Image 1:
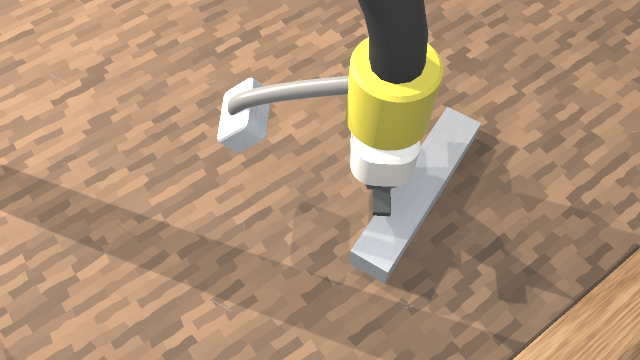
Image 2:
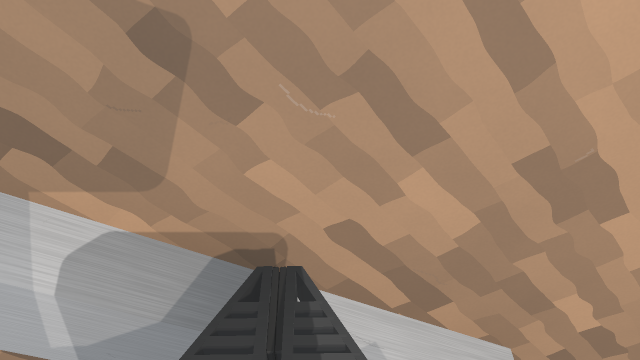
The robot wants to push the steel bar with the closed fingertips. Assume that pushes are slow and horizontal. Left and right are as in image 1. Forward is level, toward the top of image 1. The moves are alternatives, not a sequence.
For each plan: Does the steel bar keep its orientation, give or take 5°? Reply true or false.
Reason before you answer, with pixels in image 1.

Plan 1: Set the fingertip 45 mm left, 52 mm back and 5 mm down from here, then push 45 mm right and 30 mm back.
Center of mass: (417, 189)
Path: (326, 236) to (377, 267)
Looking along the push, its line passes 88 mm right of the center of mass.
Pushing on the right turns it counterclockwise.
Answer: false

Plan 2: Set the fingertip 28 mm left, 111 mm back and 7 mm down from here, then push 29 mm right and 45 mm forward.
Center of mass: (417, 189)
Path: (346, 299) to (377, 252)
The line of the push goes through the center of mass.
That leaves almost no lever to turn it.
Answer: true

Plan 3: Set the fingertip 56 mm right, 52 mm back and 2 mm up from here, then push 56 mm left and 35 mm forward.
Center of mass: (417, 189)
Path: (440, 233) to (375, 198)
Looking along the push, its line passes 32 mm left of the center of mass.
Pushing on the left turns it clockwise.
Answer: false

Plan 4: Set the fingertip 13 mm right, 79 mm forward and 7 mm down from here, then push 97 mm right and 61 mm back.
Center of mass: (417, 189)
Path: (382, 121) to (486, 173)
Looking along the push, its line passes 55 mm left of the center of mass.
Pushing on the left turns it clockwise.
Answer: false

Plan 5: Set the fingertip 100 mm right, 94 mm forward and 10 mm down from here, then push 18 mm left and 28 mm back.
Center of mass: (417, 189)
Path: (465, 112) to (451, 134)
Looking along the push, its line passes 3 mm right of the center of mass.
That leaves almost no lever to turn it.
Answer: true
